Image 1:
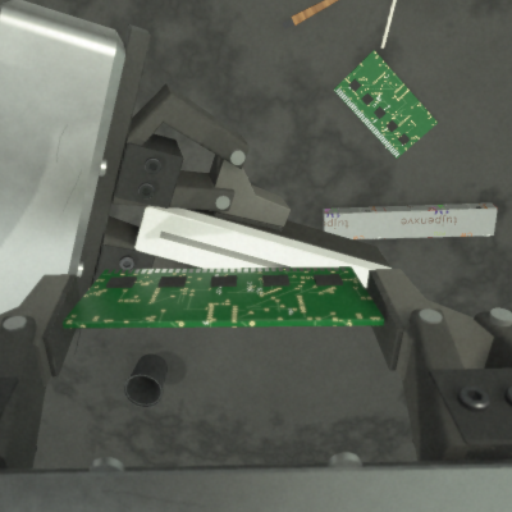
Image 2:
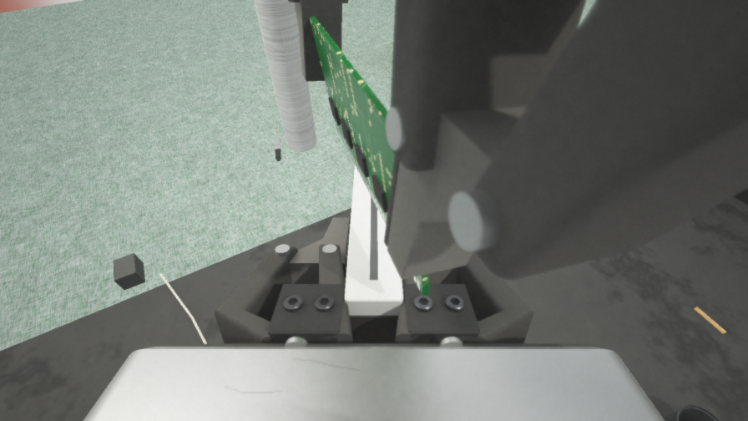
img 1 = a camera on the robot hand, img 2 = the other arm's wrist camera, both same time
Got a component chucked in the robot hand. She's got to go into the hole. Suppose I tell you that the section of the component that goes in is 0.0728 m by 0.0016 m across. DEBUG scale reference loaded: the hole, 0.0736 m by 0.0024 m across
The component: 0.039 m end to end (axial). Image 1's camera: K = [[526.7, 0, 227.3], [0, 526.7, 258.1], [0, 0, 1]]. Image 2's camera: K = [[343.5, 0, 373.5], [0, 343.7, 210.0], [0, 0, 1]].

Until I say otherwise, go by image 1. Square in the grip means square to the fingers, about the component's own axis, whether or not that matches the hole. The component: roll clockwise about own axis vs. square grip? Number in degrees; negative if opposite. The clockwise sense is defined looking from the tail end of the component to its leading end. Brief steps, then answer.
Across its leading end, its midline runs from (110, 271) to (346, 268)
Square in the fingers, that would run from (110, 270) to (346, 270)
So it's rolled about 1° counterclockwise
=> -1

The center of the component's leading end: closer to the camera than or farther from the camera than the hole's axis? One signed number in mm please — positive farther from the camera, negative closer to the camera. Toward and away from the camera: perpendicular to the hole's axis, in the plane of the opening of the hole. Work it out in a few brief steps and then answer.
Image 1: leading end at (227, 270), hole at (270, 264)
Image 2: leading end at (372, 193), hole at (373, 196)
Let g be the gap along the axis, d the offset away from image 1's camera, and s the offset to the right in image 1
s ≈ -13.5 mm
In image 1 it looks -1.4 mm out along the axis: 0.47 g + 0.88 d + 0.08 s = -1.4
In image 2 it looks 1.0 mm out along the axis: 0.79 g + 0.28 d + 0.55 s = 1.0
Solving: g = 13.3 mm, d = -7.5 mm
=> -7.5

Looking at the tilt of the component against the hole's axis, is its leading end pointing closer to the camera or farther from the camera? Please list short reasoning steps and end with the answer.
Leading end at (227, 270)
30 mm back along its center line: (223, 309)
If it were straight, that would be at (231, 326)
The difference has a component of 17.7 px closer to the camera
At about 3.49 px/mm, that's 17.7 / 3.49 = 5.1 mm
Its tail end leans asin(5.1 / 30) = 10° that way, so its leading end points farther from the camera
=> Farther

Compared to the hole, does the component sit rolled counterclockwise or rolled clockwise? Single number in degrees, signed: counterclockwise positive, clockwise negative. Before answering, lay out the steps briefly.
Across its leading end, its midline runs from (110, 271) to (346, 268)
Matched to the hole, that would run from (113, 234) to (338, 305)
So it's rolled about 19° counterclockwise
=> 19

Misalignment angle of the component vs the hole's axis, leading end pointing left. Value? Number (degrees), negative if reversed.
-3

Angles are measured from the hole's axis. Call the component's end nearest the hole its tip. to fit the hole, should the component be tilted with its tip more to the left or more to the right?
left

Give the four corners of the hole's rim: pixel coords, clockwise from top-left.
(163, 231), (372, 289), (369, 295), (161, 238)

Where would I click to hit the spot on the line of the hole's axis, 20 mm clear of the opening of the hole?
(278, 295)

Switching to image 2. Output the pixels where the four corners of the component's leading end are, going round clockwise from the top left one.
(338, 133), (342, 132), (426, 288), (419, 291)

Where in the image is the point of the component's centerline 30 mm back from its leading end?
(355, 101)

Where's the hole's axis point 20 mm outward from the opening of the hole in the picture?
(373, 147)

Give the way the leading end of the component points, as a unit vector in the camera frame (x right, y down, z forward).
[0.13, 0.67, 0.73]

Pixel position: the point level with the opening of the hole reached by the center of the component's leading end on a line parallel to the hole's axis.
(372, 226)

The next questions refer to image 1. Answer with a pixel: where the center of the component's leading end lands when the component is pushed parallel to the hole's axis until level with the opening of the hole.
(225, 250)
